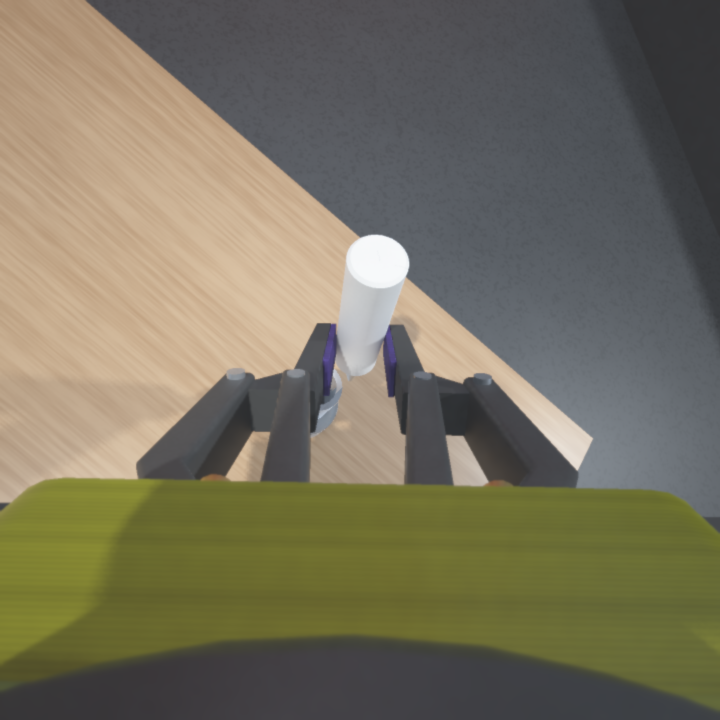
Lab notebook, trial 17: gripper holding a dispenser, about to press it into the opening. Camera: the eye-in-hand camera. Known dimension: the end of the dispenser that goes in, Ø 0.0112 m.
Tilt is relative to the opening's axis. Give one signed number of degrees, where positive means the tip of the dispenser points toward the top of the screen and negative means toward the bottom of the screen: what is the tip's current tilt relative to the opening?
-4
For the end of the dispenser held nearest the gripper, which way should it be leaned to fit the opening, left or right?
right
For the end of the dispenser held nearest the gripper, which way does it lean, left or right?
left
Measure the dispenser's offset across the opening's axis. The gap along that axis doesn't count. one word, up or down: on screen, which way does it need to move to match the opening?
down
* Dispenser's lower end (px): (350, 379)
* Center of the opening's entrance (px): (317, 385)
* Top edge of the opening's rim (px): (318, 367)
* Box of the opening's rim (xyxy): [298, 367, 336, 404]
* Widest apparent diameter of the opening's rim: 39 px
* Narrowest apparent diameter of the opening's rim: 37 px
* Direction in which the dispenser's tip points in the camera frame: [-0.10, 0.38, 0.92]
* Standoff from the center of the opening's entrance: 7.1 mm
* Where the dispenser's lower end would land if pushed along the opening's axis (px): (345, 383)
